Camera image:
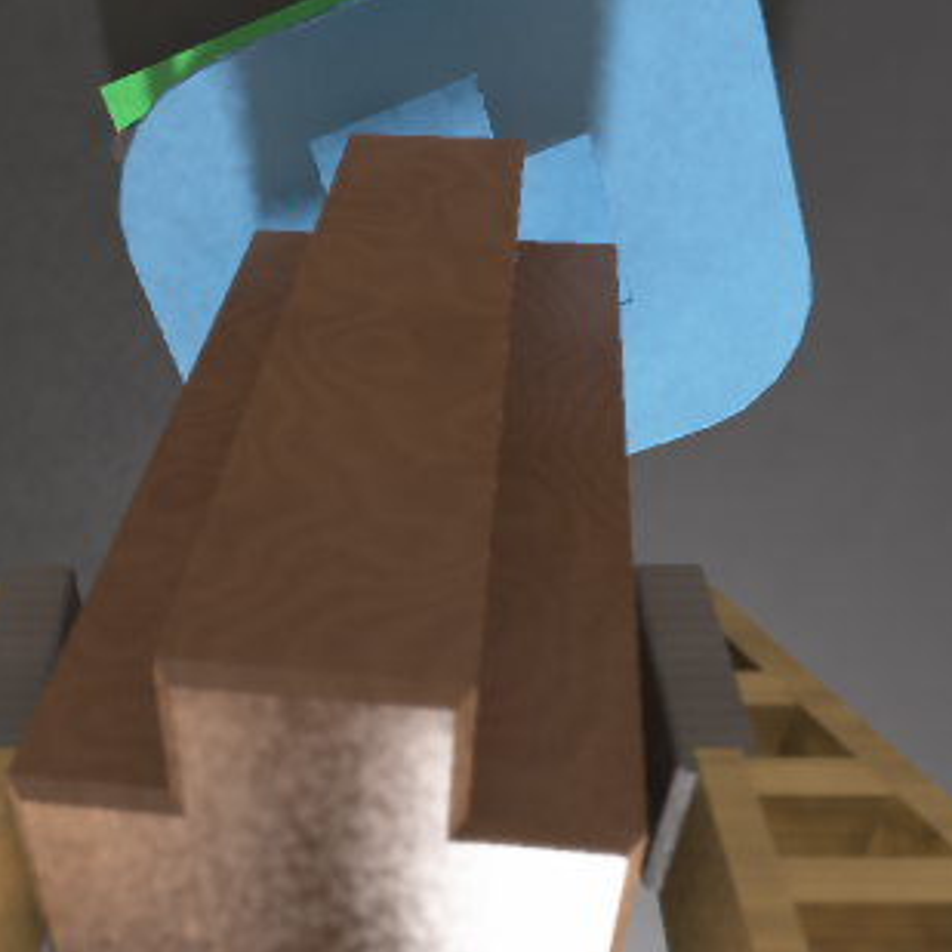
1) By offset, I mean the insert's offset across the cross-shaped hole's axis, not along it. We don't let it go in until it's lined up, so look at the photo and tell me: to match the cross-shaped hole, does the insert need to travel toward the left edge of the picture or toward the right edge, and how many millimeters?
Toward the right edge, 2.8 mm
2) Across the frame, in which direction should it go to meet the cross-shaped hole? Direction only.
right
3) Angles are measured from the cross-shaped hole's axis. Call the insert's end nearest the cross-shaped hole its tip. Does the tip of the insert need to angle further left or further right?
Further left
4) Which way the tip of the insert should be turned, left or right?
It should be turned to the left.
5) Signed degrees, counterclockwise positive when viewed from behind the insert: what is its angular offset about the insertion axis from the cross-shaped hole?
-21
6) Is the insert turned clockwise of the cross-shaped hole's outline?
Yes.
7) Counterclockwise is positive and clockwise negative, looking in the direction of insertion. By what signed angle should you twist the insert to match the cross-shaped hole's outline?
+21°
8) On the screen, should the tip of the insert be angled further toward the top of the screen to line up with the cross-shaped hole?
No
